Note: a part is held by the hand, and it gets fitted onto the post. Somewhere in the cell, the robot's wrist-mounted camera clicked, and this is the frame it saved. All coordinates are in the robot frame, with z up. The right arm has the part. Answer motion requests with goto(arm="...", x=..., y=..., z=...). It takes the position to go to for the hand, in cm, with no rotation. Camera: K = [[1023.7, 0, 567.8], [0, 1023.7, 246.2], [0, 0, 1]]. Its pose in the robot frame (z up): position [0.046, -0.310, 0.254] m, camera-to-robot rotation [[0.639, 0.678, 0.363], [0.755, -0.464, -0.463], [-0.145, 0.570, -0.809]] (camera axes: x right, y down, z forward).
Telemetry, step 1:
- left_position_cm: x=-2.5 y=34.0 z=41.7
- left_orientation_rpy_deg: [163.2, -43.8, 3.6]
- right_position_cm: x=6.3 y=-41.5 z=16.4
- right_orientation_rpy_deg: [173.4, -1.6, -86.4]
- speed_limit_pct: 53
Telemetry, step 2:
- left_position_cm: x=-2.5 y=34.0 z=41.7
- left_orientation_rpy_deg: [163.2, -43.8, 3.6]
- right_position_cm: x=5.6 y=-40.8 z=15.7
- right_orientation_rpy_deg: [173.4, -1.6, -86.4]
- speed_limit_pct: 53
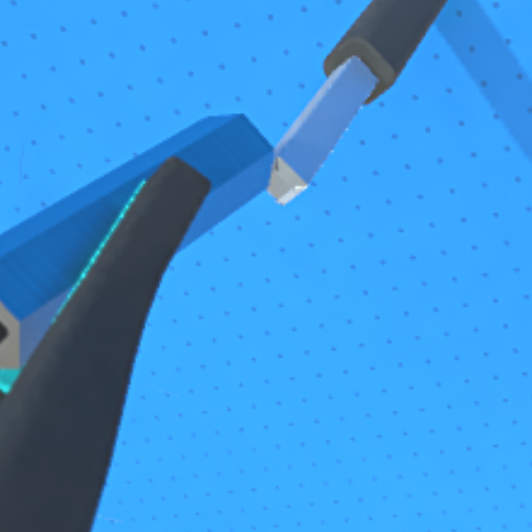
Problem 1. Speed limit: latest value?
53%

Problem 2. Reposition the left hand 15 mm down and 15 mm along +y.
goto(arm="left", x=-2.5, y=35.5, z=40.2)

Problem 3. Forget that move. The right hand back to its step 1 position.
goto(arm="right", x=6.3, y=-41.5, z=16.4)
